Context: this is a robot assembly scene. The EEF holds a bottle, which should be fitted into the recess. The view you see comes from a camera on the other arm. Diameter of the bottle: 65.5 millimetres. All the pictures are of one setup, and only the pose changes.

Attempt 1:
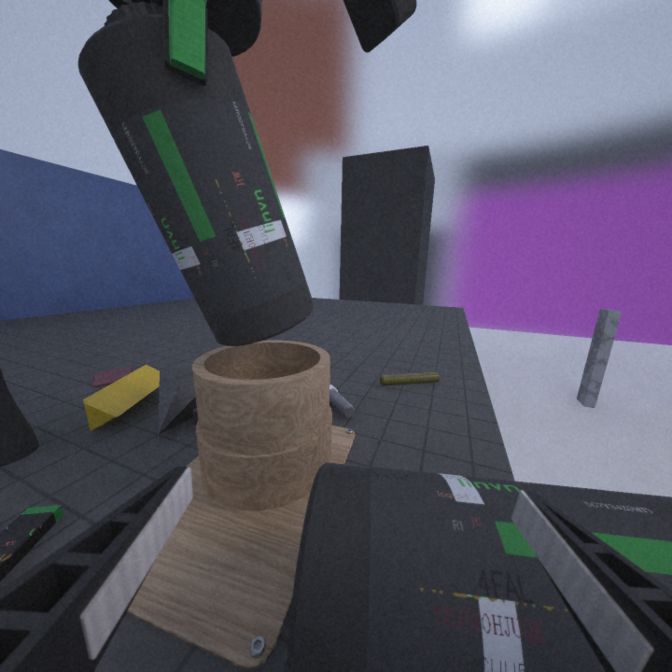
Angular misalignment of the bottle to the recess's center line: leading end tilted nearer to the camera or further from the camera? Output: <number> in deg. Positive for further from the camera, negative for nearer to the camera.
5
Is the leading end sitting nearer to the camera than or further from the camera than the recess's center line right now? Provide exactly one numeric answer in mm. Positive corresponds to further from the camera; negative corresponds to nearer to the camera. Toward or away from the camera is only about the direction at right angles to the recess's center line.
5.2

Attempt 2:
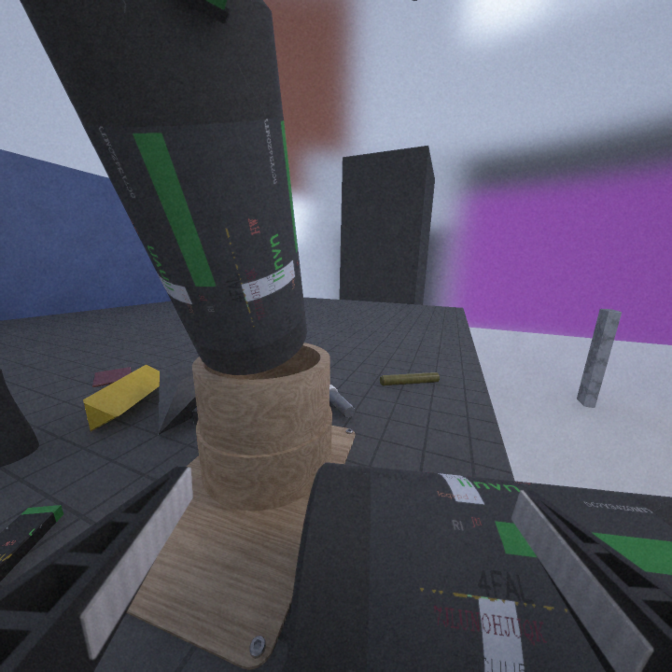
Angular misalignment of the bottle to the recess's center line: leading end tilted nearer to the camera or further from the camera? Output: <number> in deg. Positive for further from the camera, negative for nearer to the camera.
27
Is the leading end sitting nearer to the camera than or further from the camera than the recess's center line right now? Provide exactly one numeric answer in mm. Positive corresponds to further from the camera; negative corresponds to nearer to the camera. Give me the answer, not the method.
-3.8
